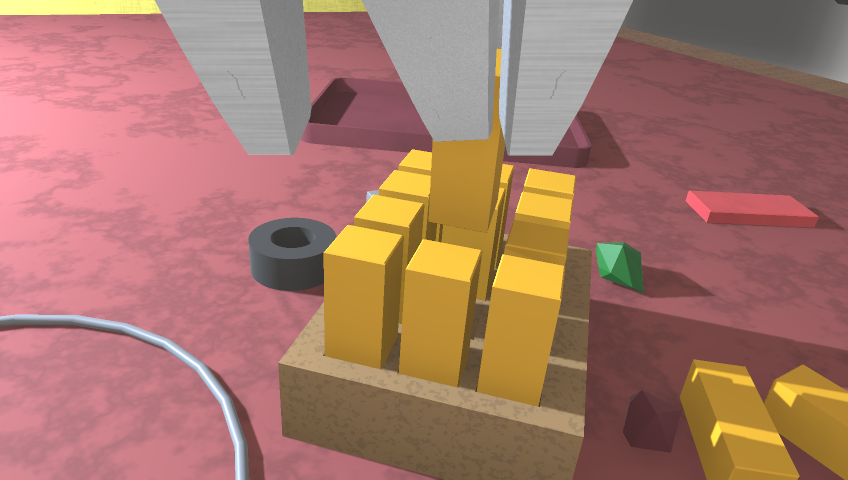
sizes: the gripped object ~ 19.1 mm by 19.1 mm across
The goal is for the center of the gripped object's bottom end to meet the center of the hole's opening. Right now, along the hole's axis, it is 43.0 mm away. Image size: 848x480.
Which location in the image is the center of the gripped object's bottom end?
(463,211)

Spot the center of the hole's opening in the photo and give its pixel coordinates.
(451,317)

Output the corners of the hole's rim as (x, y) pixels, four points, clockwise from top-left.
(432,297), (483,308), (473,339), (418,327)

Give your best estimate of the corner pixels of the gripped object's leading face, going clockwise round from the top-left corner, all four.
(443,192), (495,202), (485,232), (430,222)

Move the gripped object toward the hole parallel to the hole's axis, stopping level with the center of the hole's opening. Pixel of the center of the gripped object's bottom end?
(451,317)

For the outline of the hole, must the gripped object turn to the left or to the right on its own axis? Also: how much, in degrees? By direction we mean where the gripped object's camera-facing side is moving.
0.0 degrees

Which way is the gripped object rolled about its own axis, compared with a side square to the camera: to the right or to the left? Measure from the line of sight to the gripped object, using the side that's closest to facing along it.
left

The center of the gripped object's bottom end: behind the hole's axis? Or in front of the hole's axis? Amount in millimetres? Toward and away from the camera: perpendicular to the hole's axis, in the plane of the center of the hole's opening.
0.0 mm

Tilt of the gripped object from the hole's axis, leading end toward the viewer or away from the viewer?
away
